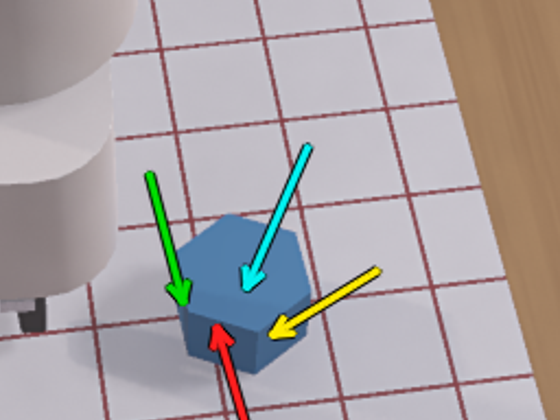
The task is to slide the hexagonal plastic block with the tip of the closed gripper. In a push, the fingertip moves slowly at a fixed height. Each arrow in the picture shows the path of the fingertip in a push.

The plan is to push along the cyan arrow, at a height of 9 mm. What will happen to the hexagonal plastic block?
It slides along with almost no turn.
